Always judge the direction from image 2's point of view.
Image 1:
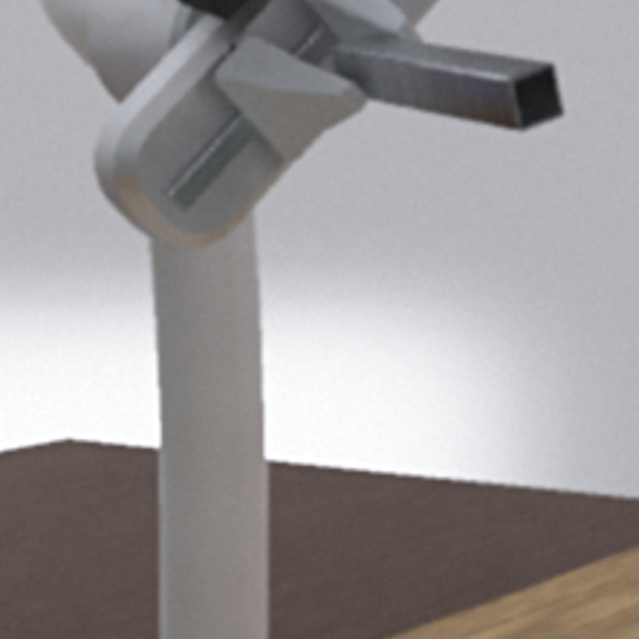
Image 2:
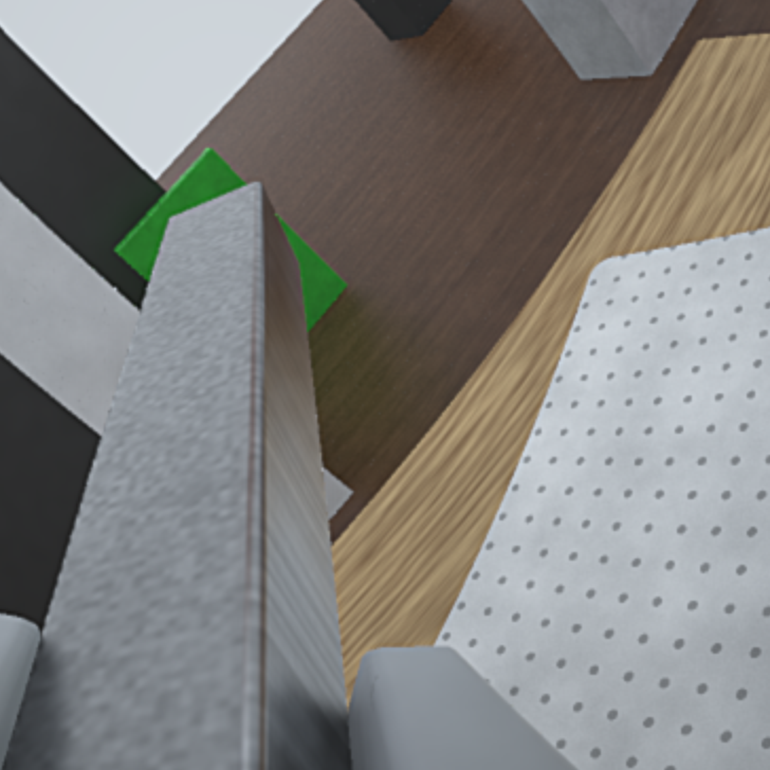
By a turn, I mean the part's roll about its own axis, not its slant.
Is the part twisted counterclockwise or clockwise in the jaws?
Counterclockwise

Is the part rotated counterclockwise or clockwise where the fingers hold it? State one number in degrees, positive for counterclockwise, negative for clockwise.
29
